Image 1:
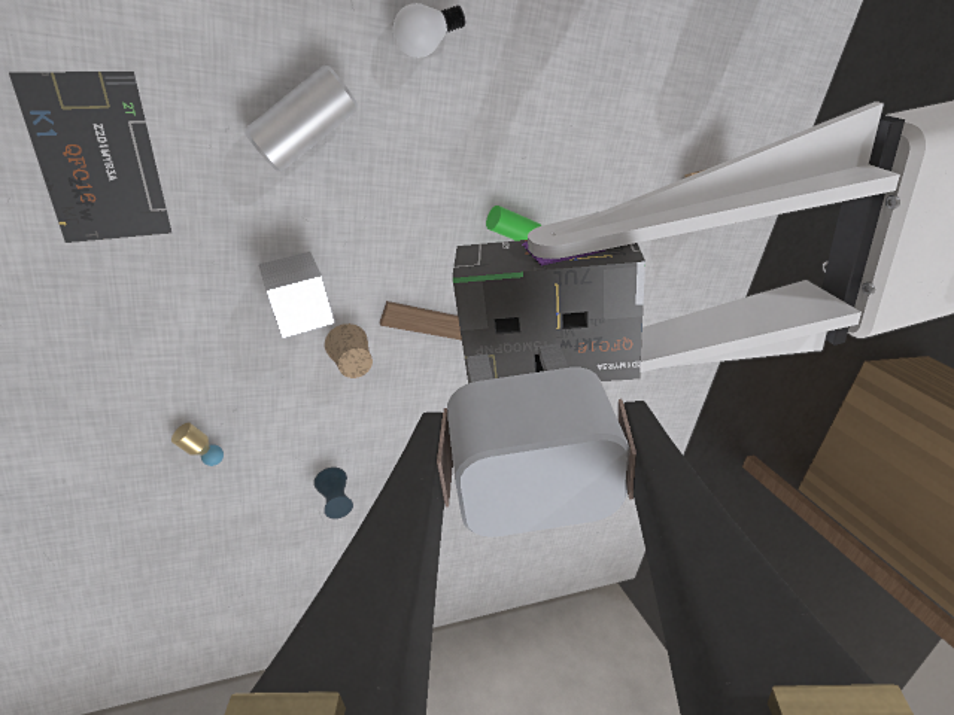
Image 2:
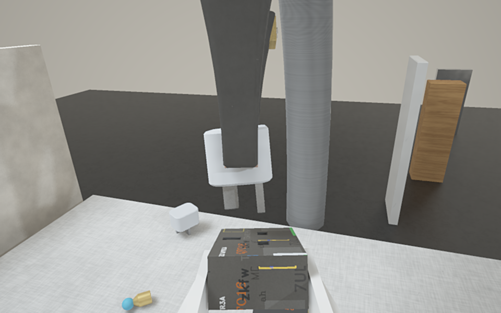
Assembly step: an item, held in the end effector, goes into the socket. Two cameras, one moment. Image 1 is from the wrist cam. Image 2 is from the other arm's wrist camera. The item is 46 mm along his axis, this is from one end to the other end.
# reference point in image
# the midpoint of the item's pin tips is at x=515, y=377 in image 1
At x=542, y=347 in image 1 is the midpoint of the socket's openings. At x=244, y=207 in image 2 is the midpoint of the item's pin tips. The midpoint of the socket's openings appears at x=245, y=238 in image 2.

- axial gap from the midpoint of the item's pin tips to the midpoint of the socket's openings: 15.6 mm
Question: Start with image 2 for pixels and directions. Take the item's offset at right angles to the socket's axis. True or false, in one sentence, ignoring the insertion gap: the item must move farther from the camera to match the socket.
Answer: False, it must not move farther from the camera.
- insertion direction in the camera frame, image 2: [0.02, 1.00, -0.02]
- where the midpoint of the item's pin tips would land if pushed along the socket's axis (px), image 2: x=245, y=234
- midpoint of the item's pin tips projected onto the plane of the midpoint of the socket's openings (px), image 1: x=514, y=350
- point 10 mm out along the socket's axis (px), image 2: x=245, y=219
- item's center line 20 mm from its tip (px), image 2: x=241, y=173
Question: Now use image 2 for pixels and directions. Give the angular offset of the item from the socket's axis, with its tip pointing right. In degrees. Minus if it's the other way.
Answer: 4.2
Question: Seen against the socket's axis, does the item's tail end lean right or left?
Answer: left
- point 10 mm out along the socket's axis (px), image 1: x=544, y=364
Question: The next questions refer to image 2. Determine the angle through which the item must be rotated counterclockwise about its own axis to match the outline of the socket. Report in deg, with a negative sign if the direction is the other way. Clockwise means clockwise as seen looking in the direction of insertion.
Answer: 0.9
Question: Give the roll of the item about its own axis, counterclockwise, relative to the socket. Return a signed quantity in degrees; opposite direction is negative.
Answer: -0.9
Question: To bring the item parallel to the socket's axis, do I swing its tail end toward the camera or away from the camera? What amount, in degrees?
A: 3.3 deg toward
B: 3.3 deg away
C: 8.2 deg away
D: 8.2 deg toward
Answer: C
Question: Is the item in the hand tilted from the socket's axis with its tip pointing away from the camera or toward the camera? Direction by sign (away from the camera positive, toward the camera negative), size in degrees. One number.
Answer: 8.2
